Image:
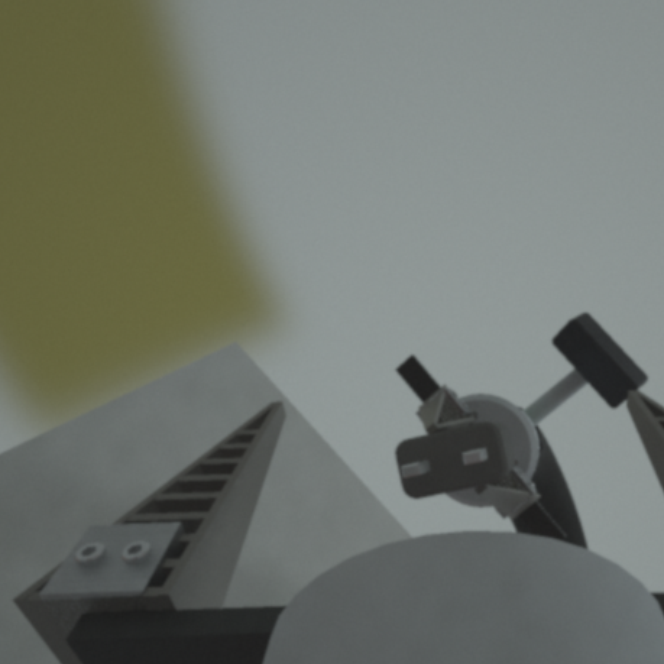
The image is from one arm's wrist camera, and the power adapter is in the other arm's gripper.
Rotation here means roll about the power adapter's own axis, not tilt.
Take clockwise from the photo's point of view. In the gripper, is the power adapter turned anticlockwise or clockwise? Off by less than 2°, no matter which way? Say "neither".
clockwise
